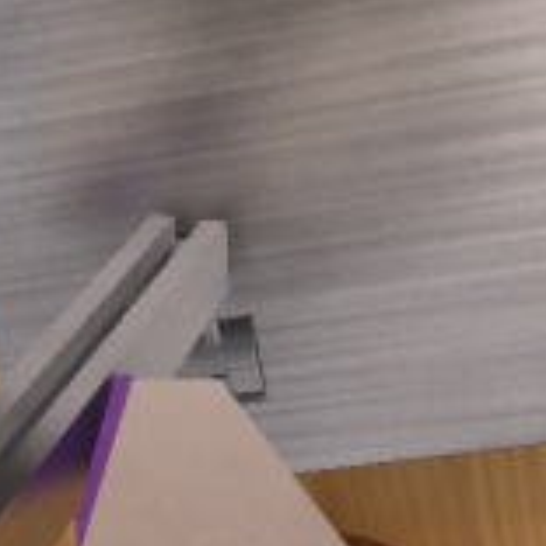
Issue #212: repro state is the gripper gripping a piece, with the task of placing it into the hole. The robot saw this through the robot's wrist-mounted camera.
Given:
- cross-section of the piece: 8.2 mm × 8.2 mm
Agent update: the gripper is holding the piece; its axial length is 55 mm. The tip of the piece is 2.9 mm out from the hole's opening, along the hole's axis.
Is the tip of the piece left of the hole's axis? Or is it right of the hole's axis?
Left
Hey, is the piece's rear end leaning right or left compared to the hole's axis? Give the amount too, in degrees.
8° left
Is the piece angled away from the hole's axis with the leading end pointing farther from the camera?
No
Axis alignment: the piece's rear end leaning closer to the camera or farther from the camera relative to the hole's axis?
Farther
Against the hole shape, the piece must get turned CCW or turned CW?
CCW
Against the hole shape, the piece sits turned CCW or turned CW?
CW
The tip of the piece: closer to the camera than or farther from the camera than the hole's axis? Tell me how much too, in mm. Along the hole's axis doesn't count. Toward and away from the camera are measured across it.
12 mm closer
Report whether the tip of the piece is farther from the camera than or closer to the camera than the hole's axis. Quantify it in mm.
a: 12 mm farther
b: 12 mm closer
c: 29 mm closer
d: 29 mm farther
b
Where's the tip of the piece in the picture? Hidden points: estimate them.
(191, 252)
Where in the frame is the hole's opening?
(214, 363)
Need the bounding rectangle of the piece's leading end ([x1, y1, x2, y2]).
[153, 214, 229, 290]
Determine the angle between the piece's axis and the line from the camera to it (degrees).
32
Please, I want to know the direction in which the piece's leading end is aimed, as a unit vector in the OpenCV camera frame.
[0.30, -0.41, 0.86]
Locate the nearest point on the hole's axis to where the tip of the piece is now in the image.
(211, 373)
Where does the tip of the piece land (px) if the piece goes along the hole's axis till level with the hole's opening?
(194, 245)
